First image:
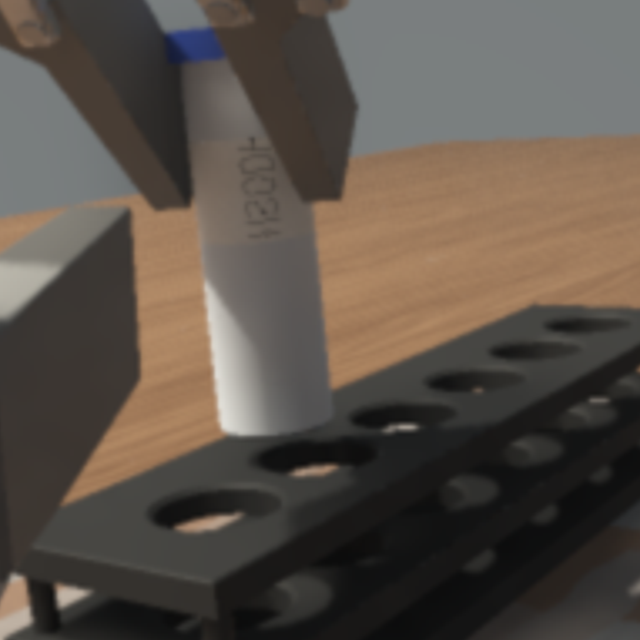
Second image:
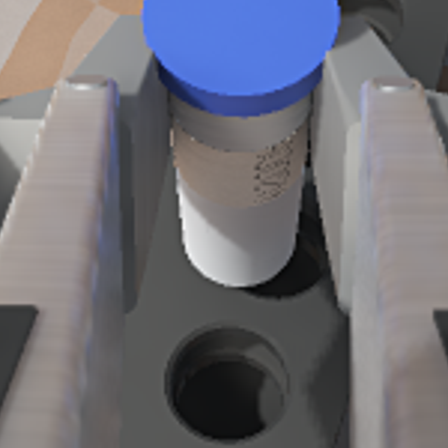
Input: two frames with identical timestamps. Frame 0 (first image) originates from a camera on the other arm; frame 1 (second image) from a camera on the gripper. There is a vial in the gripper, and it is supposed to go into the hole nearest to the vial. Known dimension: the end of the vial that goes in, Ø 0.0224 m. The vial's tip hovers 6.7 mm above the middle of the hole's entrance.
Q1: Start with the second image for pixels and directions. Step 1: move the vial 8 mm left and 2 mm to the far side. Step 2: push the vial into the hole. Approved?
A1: Not yet. That move goes the wrong way. Shift the vial 8 mm right and 2 mm to the far side. Then guide it straight in.
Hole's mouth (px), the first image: (319, 454)
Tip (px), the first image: (277, 424)
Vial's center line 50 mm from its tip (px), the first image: (251, 172)
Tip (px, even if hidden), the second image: (239, 235)
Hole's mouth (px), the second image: (276, 243)
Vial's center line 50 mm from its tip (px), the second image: (240, 110)
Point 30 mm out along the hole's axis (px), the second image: (282, 178)
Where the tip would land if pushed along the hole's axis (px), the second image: (239, 248)
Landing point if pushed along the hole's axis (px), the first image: (281, 456)
